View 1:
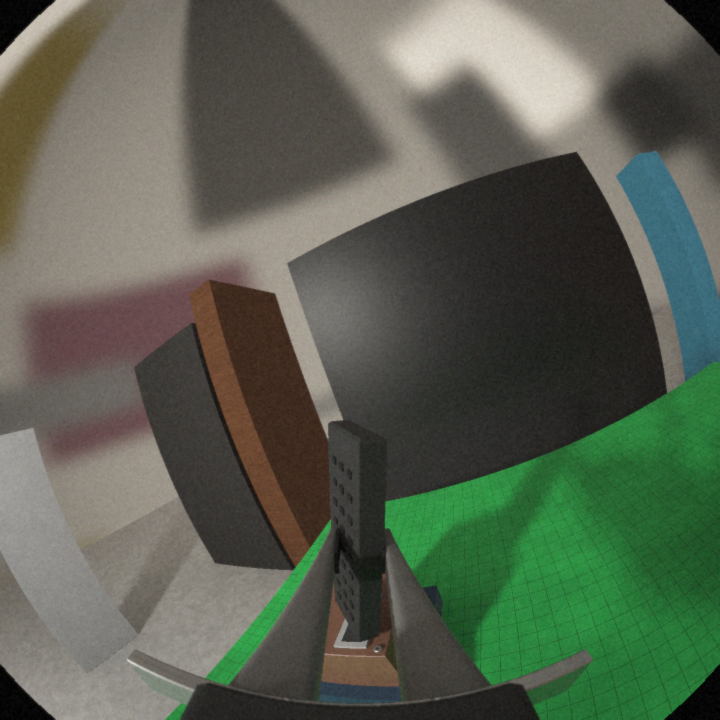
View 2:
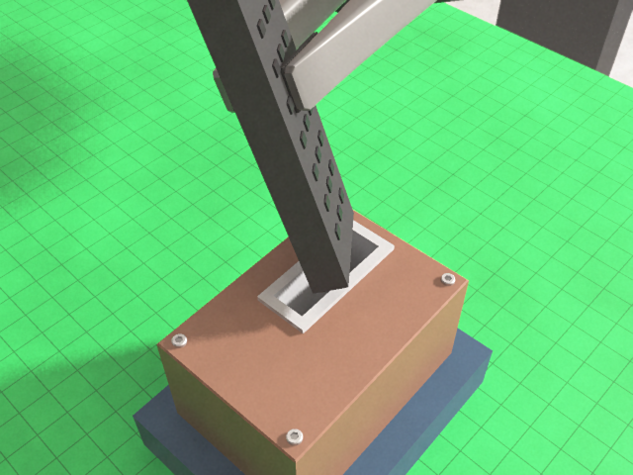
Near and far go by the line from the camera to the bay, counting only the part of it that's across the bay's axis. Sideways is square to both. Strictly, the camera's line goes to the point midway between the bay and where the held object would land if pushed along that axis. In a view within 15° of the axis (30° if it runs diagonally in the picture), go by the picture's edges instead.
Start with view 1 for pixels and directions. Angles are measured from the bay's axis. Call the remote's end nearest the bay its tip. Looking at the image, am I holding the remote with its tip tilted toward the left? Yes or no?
Yes
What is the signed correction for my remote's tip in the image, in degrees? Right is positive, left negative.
18.2°
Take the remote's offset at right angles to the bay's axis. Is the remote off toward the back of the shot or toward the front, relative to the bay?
Toward the front
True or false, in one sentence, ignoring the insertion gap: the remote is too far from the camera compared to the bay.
False, it is not too far from the camera.
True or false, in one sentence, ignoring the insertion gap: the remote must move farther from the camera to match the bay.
True, it must move farther from the camera.
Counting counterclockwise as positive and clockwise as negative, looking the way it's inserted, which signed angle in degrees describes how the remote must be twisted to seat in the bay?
-38.3°
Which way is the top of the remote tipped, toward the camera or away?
toward
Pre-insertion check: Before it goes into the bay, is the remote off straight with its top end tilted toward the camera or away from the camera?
Its top end is tilted 9.7° toward the camera.
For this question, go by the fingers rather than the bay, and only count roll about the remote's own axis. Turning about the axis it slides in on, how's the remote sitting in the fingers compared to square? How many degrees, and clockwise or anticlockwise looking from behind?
23.5 degrees anticlockwise
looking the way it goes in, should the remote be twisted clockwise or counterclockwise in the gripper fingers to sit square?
clockwise
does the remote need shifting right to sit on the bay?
yes
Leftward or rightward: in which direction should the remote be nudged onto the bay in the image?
Rightward
